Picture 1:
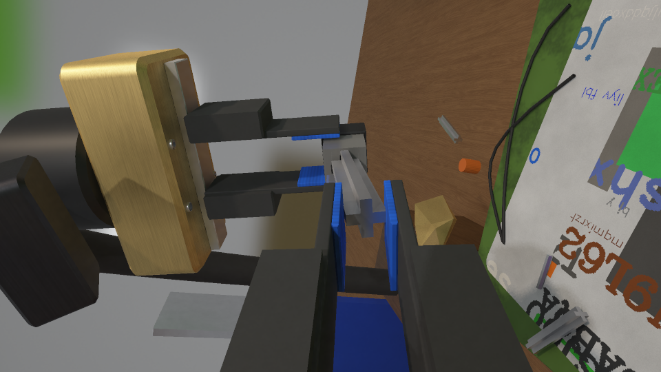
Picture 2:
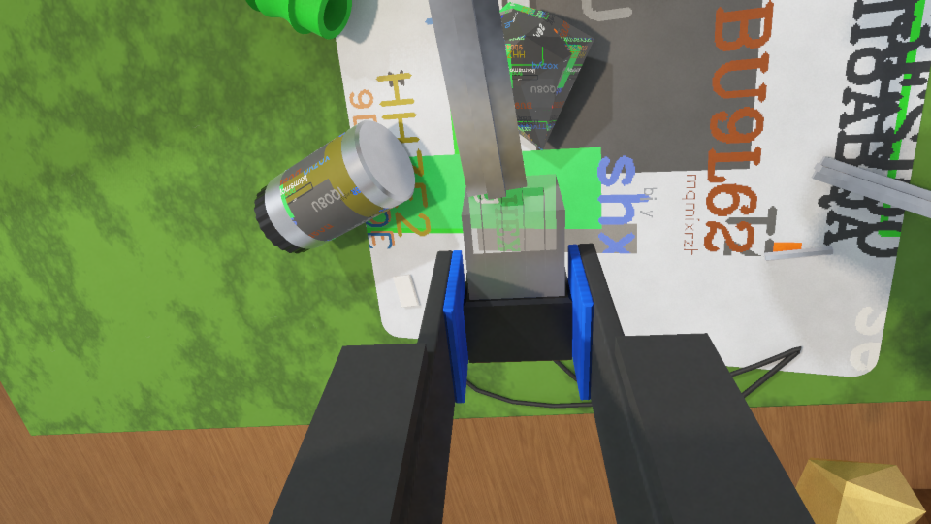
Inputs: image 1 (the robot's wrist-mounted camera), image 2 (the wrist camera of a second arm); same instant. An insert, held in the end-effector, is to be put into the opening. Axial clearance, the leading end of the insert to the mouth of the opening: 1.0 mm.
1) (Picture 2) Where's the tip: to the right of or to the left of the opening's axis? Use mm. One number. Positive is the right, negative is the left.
-3.0
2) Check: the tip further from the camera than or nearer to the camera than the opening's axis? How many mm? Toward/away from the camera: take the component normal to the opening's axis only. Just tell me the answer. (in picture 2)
further, 0.1 mm
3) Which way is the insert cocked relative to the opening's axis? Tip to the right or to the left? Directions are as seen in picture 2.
right
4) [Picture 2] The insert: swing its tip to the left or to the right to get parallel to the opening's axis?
left
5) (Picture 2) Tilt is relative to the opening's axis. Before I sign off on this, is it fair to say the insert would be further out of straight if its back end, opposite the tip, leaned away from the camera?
Yes
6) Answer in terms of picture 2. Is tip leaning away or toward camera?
toward
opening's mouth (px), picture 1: [345, 168]
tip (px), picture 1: [345, 163]
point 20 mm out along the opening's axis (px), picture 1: [346, 186]
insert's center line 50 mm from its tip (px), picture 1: [359, 199]
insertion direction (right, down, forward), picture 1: [0.02, -0.42, 0.91]
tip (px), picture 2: [497, 189]
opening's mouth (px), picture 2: [511, 193]
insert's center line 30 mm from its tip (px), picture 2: [470, 40]
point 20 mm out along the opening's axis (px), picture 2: [507, 98]
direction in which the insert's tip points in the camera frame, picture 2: [0.20, 0.90, 0.39]
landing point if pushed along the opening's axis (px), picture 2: [497, 193]
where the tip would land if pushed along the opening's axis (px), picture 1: [345, 162]
